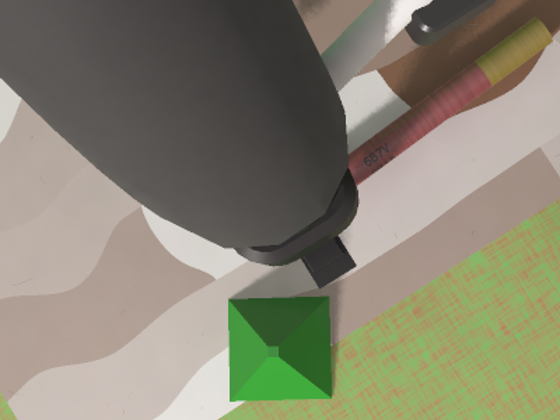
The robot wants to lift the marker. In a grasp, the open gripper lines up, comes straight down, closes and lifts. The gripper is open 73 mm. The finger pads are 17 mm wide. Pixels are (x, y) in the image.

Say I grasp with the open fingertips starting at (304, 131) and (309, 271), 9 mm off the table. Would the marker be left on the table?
Yes.
